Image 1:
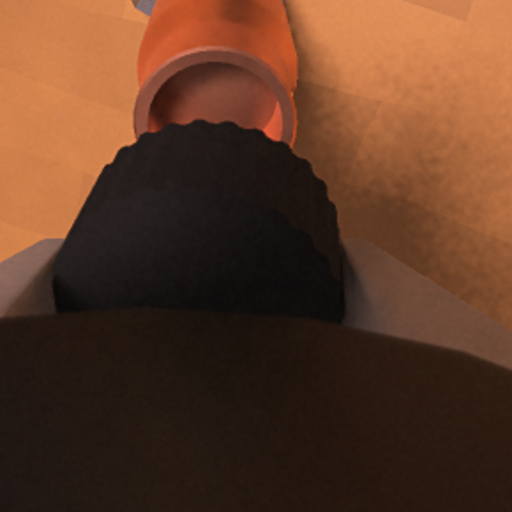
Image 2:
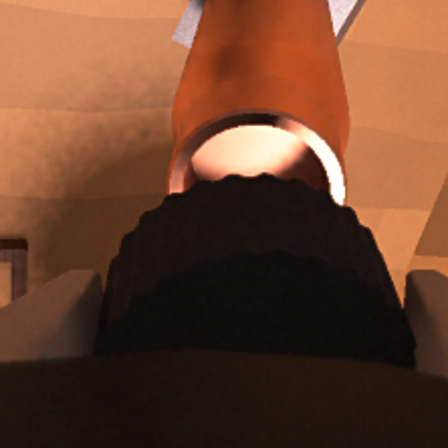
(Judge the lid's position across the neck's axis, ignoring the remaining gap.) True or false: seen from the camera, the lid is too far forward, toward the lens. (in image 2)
True
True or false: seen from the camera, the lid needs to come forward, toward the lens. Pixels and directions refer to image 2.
False
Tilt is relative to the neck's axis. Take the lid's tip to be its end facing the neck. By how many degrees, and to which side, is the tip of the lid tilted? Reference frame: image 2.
6° to the left
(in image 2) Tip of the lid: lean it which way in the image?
Right
